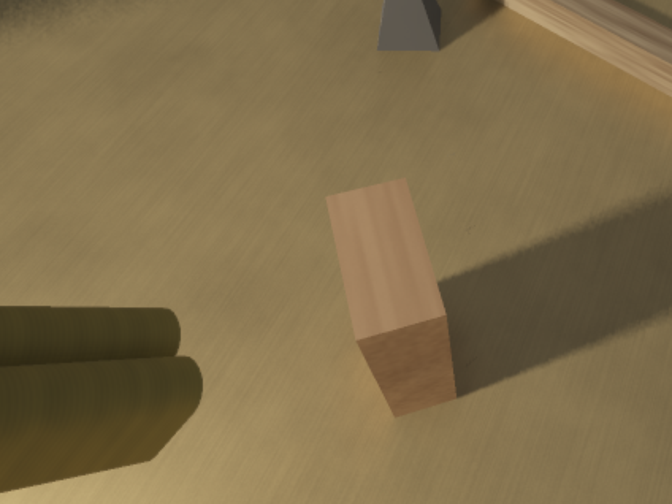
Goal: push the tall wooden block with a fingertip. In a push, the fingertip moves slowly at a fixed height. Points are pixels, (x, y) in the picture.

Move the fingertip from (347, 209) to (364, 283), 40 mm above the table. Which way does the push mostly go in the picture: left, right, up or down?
down

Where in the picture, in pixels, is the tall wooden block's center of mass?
(399, 310)

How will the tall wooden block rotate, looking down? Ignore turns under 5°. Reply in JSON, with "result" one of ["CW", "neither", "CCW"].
{"result": "CCW"}
